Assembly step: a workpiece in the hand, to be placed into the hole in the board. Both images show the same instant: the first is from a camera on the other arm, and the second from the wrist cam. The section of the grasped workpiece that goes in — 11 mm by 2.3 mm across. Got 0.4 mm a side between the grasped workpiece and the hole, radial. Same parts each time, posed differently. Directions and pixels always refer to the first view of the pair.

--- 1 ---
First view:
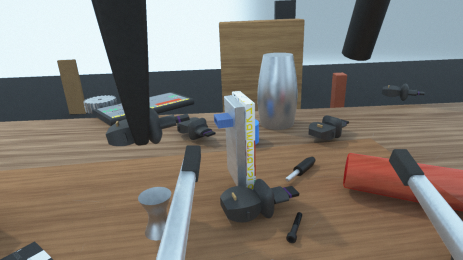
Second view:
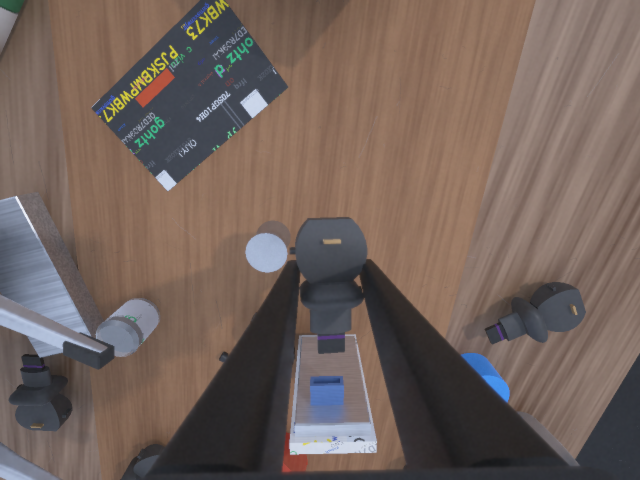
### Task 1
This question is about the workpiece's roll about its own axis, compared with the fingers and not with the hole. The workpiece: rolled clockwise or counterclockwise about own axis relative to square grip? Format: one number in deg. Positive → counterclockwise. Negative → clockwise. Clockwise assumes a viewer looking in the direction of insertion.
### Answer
5

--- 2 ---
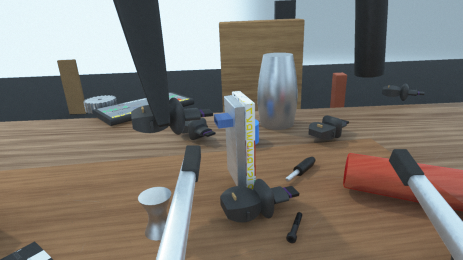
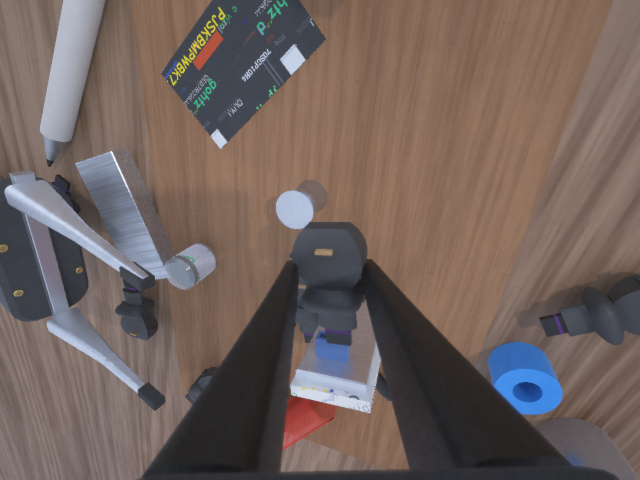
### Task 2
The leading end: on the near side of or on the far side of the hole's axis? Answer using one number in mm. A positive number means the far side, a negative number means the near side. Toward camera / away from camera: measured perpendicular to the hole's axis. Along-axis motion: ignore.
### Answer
2.6
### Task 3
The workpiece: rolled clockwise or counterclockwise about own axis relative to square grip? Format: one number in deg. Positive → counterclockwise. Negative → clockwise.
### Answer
-18

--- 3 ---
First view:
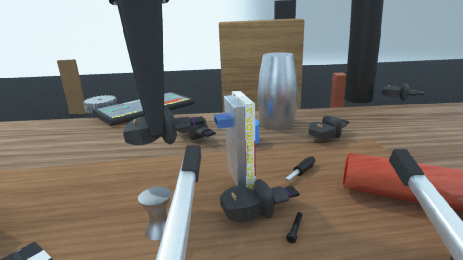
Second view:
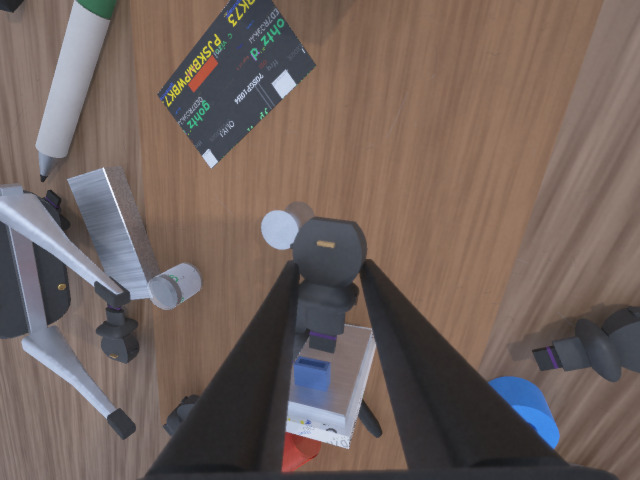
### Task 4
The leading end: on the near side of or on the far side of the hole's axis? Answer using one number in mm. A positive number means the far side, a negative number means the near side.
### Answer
4.4
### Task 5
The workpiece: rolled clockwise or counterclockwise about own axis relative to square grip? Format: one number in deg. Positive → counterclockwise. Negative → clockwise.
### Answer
-18

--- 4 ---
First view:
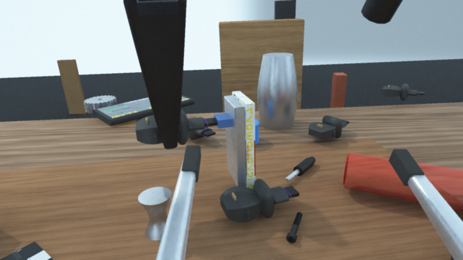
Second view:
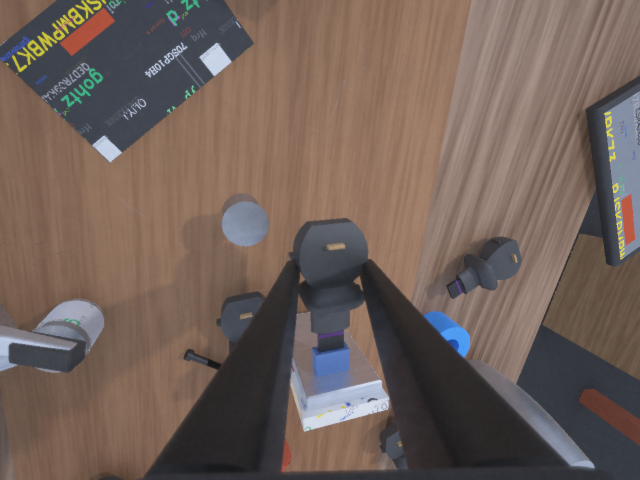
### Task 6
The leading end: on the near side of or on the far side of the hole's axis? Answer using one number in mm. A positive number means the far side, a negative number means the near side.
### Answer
0.2
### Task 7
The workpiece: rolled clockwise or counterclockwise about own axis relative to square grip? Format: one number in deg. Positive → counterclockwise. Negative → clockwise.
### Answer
16
